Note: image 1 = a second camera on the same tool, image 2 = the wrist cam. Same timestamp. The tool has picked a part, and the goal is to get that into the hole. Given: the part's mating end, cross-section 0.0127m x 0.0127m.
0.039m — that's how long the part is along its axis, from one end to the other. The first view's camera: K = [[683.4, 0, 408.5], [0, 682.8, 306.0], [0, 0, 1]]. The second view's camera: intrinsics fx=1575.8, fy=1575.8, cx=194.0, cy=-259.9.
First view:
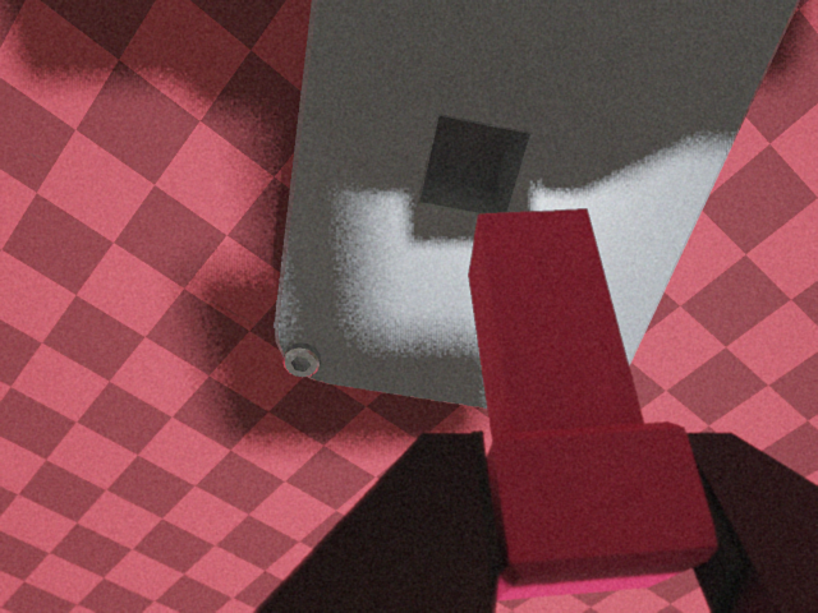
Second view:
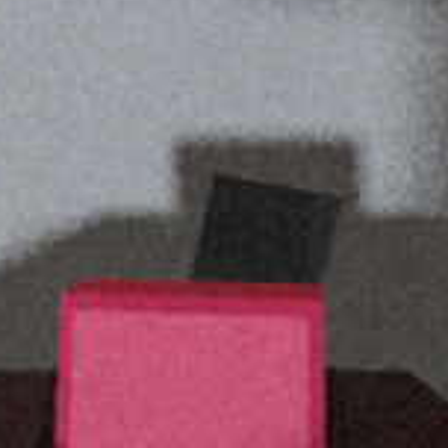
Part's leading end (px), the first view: [523, 241]
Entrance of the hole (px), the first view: [473, 170]
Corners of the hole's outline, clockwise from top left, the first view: [439, 116], [530, 135], [505, 219], [419, 202]
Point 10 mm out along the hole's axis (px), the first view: [479, 197]
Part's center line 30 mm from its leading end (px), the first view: [572, 486]
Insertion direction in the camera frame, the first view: [0.00, -0.53, 0.85]
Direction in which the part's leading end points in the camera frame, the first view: [-0.08, -0.87, 0.49]
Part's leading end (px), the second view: [224, 356]
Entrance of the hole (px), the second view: [265, 244]
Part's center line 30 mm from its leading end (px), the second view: [198, 416]
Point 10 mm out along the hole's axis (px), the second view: [269, 302]
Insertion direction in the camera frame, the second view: [0.00, -0.25, 0.97]
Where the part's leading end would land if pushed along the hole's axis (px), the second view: [220, 231]
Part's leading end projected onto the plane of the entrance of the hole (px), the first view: [504, 179]

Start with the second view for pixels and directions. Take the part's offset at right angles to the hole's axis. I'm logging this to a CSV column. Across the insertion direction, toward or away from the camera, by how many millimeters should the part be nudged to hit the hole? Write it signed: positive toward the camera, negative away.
-2

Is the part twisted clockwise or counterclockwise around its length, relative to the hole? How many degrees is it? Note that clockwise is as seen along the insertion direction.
Counterclockwise, 12°

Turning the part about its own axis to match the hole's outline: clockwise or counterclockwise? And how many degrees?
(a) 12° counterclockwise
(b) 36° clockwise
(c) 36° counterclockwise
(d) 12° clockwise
d

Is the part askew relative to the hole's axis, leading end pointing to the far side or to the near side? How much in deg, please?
Far side, 28°

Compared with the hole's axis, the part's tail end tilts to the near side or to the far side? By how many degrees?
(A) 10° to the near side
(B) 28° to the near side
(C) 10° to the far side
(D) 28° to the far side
B

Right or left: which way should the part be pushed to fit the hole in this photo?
It should be pushed to the right.

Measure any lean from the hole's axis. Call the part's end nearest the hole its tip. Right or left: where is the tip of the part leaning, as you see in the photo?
right

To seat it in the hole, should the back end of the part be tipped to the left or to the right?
right

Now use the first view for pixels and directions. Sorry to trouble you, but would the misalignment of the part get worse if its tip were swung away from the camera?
No

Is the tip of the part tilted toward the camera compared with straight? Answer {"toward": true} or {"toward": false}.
{"toward": true}
